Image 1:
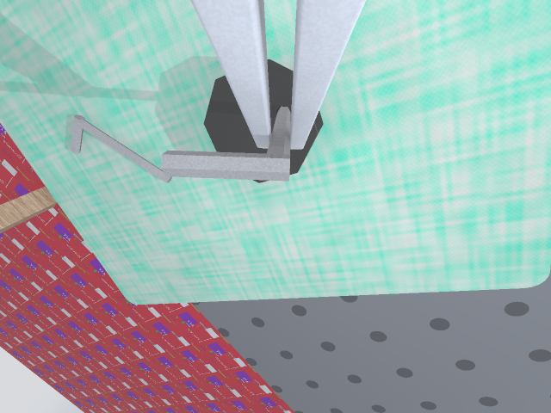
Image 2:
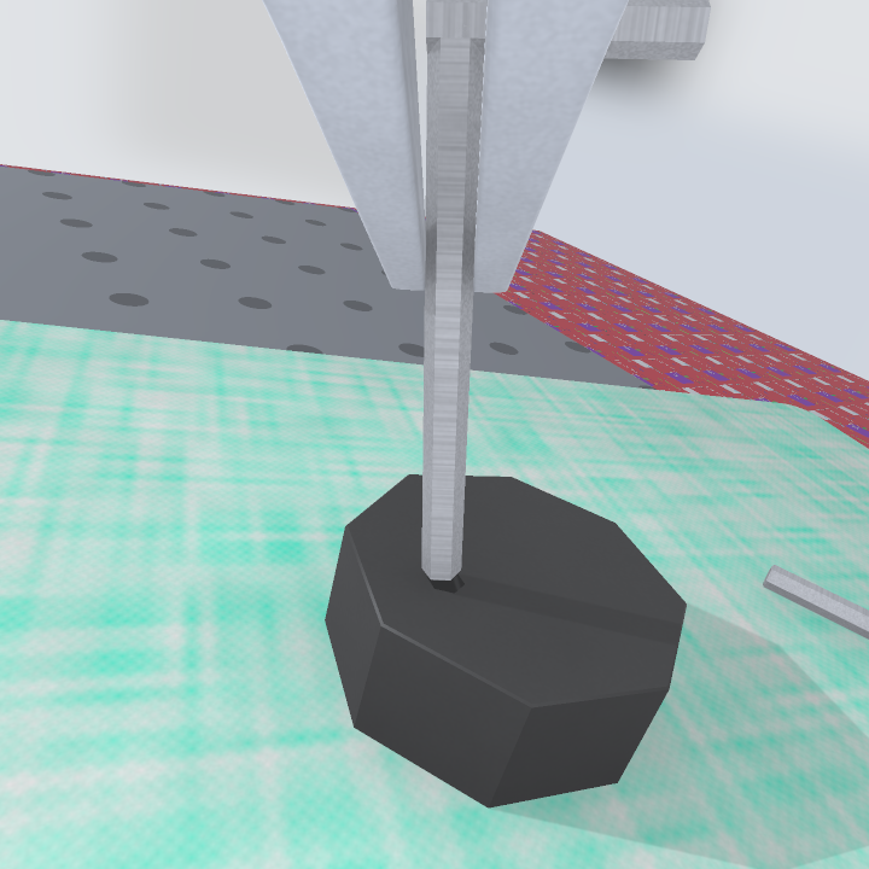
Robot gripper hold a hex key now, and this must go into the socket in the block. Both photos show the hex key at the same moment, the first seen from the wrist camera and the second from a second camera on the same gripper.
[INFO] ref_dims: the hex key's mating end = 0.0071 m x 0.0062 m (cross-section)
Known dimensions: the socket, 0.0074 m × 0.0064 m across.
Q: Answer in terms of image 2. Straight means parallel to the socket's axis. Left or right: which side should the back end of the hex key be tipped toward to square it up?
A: Right

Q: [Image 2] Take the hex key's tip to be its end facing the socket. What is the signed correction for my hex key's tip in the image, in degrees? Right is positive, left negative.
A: -12.2°

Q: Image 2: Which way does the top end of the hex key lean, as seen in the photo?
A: Left

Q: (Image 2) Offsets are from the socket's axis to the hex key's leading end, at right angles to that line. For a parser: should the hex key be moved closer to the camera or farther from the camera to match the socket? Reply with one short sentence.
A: It should be moved farther from the camera.

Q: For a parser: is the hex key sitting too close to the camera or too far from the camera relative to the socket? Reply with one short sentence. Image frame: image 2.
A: It is too close to the camera.

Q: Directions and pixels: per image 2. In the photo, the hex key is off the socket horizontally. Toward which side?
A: The left side

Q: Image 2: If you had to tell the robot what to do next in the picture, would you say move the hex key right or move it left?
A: I'd say move it right.

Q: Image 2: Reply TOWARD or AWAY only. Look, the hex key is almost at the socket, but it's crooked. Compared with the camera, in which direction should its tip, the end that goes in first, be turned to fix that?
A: TOWARD

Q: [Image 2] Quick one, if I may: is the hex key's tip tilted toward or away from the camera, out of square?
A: Away
